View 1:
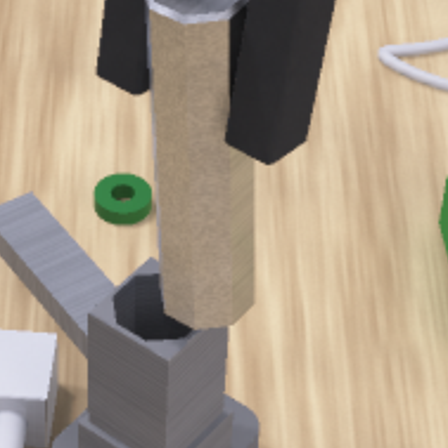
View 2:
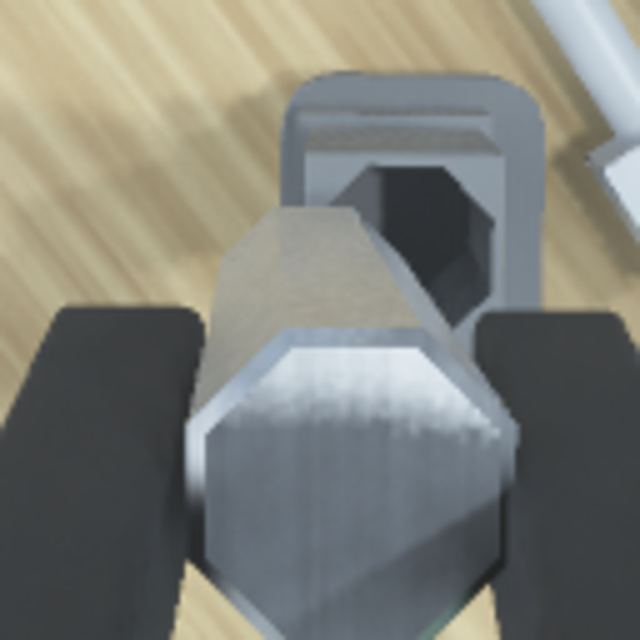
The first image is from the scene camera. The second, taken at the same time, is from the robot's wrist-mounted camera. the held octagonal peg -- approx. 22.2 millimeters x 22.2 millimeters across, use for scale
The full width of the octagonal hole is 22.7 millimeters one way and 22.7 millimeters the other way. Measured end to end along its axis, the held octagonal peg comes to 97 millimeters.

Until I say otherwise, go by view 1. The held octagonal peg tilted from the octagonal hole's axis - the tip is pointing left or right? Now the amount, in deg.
3.4° right
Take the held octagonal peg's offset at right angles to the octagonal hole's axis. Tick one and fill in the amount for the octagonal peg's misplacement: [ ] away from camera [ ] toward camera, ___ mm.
Toward camera, 3.4 mm
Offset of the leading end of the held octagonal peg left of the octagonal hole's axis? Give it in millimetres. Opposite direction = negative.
-11.8
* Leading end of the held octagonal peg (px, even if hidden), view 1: (207, 298)
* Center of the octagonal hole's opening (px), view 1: (159, 306)
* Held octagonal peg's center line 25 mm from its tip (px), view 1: (205, 226)
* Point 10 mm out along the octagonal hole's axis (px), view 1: (160, 278)
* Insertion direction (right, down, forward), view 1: [0.00, 0.72, 0.69]
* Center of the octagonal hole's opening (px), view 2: (404, 254)
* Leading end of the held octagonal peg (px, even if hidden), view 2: (311, 295)
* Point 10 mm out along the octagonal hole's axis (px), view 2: (407, 267)
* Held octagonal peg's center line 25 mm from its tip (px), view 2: (318, 327)
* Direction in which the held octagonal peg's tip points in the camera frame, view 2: [-0.06, -0.04, 1.00]
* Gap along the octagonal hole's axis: 7.5 mm
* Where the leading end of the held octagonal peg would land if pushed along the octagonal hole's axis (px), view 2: (312, 285)
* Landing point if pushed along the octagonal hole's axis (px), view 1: (206, 318)
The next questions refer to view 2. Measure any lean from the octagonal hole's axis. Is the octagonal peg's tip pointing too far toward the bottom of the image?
Yes
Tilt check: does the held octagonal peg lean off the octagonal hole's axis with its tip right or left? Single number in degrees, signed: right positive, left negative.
-2.7
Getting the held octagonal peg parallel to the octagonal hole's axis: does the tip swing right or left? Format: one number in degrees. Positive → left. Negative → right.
-2.7
